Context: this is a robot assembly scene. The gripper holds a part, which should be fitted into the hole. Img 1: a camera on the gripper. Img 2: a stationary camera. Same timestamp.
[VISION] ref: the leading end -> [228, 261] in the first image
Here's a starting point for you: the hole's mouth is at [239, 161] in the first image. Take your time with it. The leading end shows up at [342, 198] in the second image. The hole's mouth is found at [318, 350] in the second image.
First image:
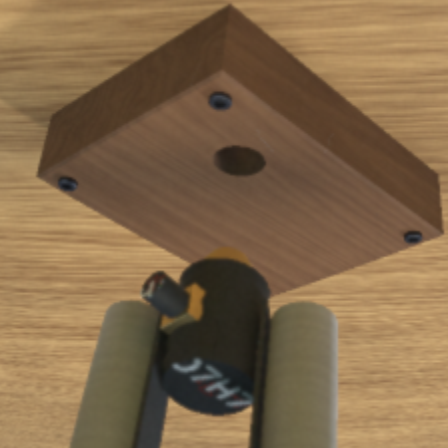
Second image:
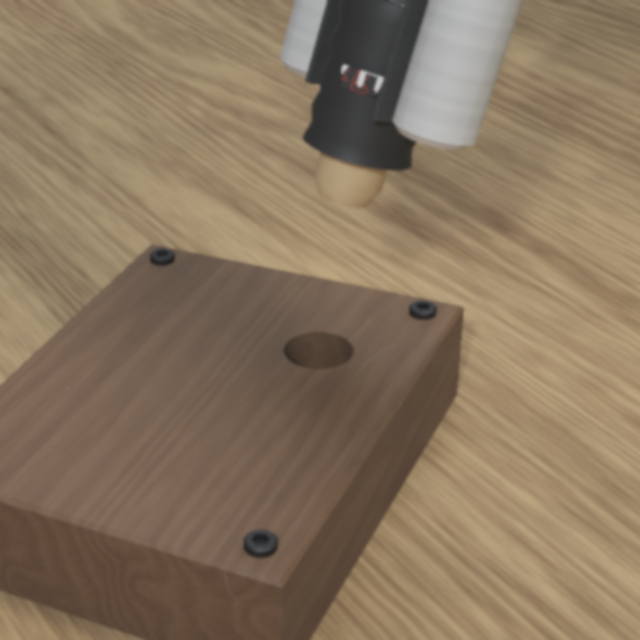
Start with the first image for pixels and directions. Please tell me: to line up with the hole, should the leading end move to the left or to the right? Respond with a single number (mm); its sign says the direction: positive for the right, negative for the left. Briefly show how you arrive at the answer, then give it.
Leading end at [228, 261], hole at [239, 161]
Gap along the axis ≈ 26.2 mm
Pushed straight in, it lands at [237, 150]
Its miss has a component of 2.5 px to the left
Scale that way ≈ 4.74 px/mm
Offset = 2.5 / 4.74 = 0.5 mm
Answer: 0.5

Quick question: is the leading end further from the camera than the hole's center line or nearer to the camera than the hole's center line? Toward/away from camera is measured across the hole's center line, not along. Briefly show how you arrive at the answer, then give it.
The first image: leading end at [228, 261], hole at [239, 161]
The second image: leading end at [342, 198], hole at [318, 350]
Let g be the gap along the axis, d the offset away from the first image's camera, and s the offset to the right in the first image
s ≈ -0.5 mm
In the first image it looks 19.4 mm out along the axis: 0.82 g + 0.57 d = 19.4
In the second image it looks 3.3 mm across the axis (right is positive): -0.93 d + 0.38 s = 3.3
Solving: g = 26.3 mm, d = -3.8 mm
Answer: nearer

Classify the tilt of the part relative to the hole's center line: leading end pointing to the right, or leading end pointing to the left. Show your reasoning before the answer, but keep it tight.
Leading end at [228, 261]
30 mm back along its center line: [210, 385]
If it were straight, that would be at [219, 410]
The difference has a component of 10.4 px to the left
At about 5.89 px/mm, that's 10.4 / 5.89 = 1.8 mm
Its back end leans asin(1.8 / 30) = 3° that way, so its leading end points to the right
Answer: right

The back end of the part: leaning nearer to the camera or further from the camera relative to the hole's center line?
nearer
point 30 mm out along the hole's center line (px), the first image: [229, 287]
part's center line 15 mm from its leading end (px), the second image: [370, 104]
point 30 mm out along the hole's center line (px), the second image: [321, 181]
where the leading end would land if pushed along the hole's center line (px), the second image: [339, 344]

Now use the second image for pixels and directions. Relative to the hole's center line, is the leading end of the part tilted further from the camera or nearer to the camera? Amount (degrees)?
10° nearer

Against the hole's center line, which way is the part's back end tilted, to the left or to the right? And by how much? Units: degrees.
15° right

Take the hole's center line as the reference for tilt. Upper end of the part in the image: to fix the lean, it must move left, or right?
left
